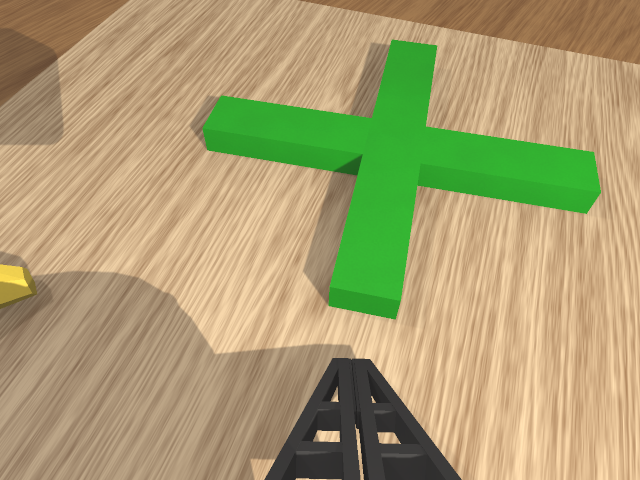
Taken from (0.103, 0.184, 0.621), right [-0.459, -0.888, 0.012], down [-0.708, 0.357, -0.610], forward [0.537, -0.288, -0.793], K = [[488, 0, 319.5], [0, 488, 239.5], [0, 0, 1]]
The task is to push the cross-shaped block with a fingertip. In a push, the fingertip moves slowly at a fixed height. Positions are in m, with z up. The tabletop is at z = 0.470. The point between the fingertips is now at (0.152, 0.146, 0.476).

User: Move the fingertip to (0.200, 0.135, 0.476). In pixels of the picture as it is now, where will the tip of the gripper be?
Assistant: (313, 244)

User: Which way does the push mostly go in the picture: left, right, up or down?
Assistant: up

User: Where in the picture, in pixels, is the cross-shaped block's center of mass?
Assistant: (393, 151)

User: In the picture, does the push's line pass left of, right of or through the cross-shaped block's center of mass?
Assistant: Left of it

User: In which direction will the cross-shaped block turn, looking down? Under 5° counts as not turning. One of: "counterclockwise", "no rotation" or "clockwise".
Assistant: clockwise
